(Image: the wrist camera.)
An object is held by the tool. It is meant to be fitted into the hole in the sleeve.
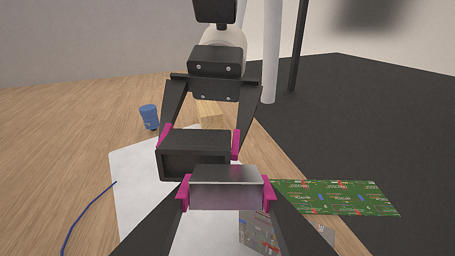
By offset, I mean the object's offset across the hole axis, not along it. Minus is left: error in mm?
26.4 mm

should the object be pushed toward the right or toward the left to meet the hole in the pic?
toward the left

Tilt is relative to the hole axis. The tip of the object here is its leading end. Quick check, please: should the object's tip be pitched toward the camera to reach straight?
Yes

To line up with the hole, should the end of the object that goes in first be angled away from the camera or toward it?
toward

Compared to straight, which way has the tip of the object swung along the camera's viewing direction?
Away from the camera
